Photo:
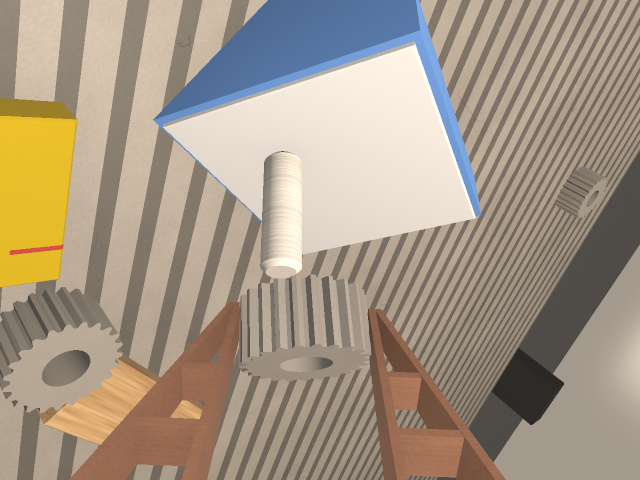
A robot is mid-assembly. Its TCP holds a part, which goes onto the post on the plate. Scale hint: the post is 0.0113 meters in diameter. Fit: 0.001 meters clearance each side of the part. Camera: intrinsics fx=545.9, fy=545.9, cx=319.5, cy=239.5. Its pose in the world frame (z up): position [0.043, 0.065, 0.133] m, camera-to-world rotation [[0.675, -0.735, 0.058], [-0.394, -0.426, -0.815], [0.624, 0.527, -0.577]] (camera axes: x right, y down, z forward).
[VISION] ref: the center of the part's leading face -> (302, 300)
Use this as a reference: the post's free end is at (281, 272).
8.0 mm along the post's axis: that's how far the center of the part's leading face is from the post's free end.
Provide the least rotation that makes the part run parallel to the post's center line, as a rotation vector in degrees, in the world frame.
[-1, -3, -1]
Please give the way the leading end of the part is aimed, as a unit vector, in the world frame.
[0.63, 0.02, -0.78]
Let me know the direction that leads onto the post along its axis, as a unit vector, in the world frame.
[0.66, 0.00, -0.75]
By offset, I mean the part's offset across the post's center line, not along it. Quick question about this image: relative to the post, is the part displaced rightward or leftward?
It's displaced rightward.
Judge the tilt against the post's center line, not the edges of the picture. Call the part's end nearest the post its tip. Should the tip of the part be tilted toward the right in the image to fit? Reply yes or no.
yes
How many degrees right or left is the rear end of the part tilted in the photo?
3° right.
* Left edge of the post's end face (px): (265, 272)
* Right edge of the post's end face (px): (296, 272)
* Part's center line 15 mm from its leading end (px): (305, 356)
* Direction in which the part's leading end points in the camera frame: [-0.07, -0.88, 0.47]
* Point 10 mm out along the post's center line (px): (280, 307)
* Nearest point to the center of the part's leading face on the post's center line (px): (280, 300)
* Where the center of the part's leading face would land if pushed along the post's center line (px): (302, 273)
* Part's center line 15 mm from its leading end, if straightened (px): (302, 357)
